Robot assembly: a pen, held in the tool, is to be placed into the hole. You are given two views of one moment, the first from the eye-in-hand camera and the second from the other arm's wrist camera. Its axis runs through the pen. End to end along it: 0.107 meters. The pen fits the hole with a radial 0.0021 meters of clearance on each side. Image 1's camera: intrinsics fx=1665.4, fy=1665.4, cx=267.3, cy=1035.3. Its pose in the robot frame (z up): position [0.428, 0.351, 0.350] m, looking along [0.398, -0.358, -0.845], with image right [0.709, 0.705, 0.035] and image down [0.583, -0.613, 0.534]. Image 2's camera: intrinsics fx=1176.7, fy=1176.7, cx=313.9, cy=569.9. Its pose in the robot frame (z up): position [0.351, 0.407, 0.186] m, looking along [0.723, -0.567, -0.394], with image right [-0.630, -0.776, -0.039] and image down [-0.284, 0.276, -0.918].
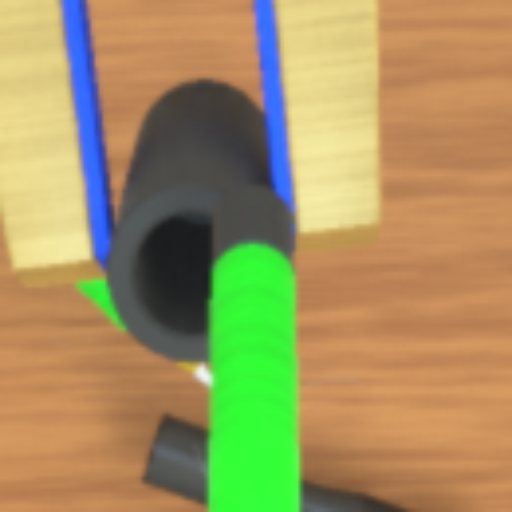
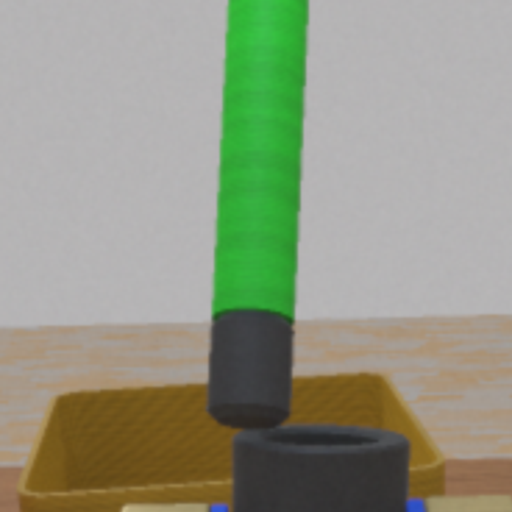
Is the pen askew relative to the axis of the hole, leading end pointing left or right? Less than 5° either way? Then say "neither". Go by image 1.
neither

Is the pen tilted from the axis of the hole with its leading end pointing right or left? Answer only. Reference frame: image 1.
Left

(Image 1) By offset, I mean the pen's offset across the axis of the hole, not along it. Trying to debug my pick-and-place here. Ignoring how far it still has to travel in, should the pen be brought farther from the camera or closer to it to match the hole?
Farther

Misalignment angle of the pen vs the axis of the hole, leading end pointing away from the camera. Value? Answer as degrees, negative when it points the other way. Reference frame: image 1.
-20

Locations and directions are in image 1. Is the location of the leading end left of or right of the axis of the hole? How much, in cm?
Right, 0.6 cm

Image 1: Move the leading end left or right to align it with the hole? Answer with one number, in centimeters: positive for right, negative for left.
-0.6

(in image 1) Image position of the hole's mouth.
x=191, y=277

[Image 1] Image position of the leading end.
x=253, y=215

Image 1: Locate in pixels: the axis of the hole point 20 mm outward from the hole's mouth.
x=184, y=338

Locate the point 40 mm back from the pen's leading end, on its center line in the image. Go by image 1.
x=254, y=484

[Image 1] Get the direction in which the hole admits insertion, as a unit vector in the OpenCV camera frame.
[0.00, -0.66, 0.75]

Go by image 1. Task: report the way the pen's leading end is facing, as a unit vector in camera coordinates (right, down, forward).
[-0.01, -0.88, 0.48]

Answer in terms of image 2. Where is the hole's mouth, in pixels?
x=321, y=435

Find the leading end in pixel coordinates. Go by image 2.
x=248, y=422

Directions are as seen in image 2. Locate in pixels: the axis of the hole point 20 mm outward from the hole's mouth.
x=324, y=243

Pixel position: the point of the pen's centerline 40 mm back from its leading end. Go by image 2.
x=266, y=50

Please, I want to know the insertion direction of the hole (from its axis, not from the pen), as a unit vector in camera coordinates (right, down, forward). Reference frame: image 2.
[-0.02, 0.97, 0.25]

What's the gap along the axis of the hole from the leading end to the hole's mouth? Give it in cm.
0.2 cm

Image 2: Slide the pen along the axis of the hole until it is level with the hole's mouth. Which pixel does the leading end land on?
x=248, y=443

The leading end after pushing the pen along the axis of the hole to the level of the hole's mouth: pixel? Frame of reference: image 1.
x=253, y=209
